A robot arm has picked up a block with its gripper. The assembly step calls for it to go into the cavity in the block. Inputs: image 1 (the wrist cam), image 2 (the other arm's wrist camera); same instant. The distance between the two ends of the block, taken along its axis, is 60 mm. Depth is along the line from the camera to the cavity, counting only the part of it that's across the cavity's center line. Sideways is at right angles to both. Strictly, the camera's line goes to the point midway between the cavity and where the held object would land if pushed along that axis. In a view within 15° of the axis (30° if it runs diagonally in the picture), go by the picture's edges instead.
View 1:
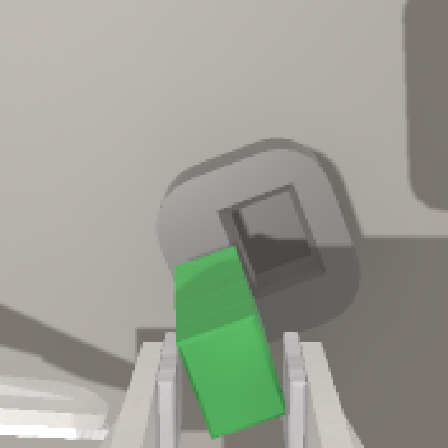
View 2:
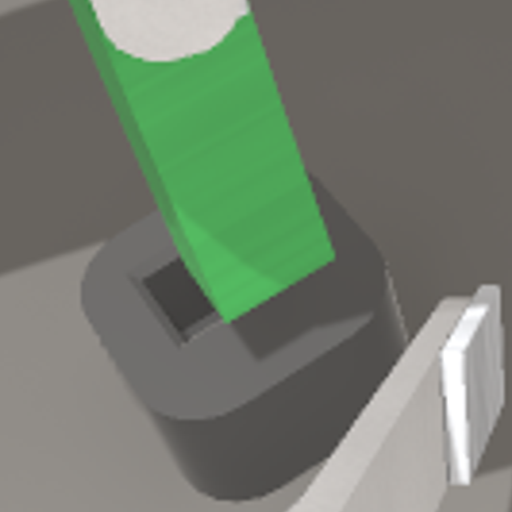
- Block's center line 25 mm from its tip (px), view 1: [223, 323]
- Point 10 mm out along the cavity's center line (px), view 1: [274, 252]
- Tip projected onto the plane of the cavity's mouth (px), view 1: [218, 280]
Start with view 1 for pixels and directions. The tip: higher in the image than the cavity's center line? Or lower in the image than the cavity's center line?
Lower
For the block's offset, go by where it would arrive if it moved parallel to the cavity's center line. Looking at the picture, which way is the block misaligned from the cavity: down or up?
Down
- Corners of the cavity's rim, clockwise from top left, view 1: [226, 215], [288, 191], [317, 269], [256, 292]
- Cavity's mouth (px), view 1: [272, 242]
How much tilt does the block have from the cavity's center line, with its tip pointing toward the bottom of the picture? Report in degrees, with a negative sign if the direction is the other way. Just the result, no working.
1
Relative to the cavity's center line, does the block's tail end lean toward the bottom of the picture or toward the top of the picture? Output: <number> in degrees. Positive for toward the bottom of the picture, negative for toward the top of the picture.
-1
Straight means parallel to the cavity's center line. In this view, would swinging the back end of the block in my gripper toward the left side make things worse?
No
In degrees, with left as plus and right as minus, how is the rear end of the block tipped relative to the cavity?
-3°
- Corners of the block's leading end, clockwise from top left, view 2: [192, 268], [290, 210], [330, 260], [229, 321]
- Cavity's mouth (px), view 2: [212, 271]
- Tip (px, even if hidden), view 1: [218, 293]
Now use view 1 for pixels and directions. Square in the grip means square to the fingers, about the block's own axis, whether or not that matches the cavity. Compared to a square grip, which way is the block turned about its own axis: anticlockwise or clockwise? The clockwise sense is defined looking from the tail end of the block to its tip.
Anticlockwise
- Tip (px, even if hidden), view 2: [260, 264]
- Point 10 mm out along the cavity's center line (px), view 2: [193, 225]
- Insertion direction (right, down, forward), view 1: [0.04, -0.23, 0.97]
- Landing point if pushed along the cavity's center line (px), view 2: [280, 317]
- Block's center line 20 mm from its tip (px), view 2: [217, 157]
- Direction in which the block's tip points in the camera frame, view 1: [-0.01, -0.21, 0.98]
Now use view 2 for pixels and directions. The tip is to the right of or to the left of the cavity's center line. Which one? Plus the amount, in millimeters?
6.2 mm right
